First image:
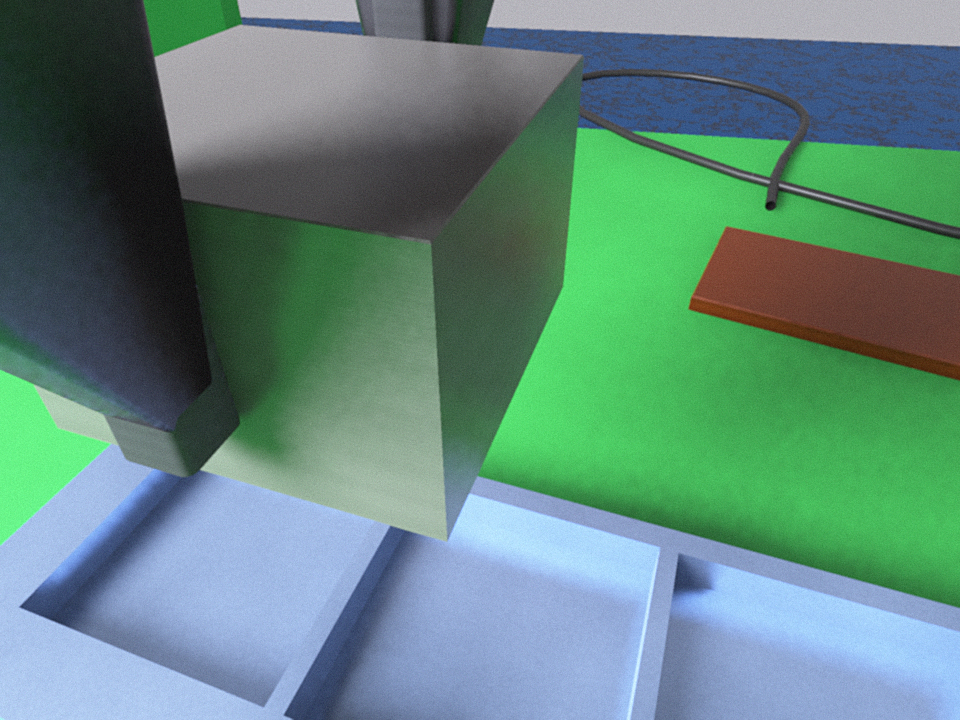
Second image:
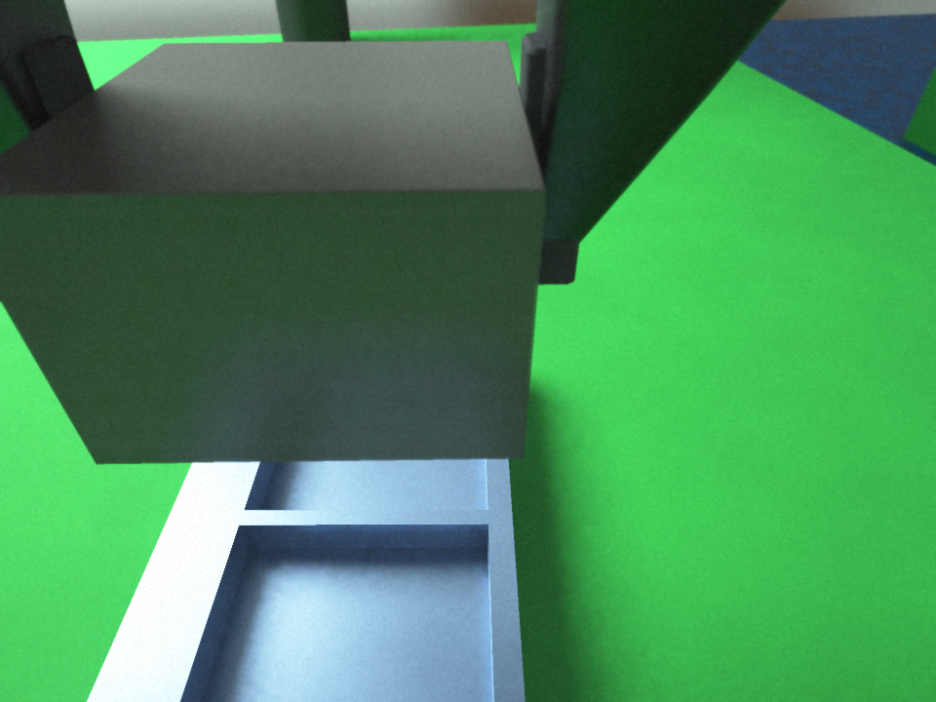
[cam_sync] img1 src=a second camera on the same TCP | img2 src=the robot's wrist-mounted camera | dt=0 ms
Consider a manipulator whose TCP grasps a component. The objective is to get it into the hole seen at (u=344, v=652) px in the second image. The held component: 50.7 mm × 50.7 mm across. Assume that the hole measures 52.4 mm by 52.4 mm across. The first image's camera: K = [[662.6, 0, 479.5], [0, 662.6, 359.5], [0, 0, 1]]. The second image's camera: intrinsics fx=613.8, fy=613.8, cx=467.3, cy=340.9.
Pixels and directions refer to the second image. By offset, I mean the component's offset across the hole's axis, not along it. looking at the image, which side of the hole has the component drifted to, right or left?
right

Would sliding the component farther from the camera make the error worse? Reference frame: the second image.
Yes

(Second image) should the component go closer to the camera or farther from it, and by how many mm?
closer to the camera, 21 mm

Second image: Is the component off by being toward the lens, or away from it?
Away from the lens, 21 mm.
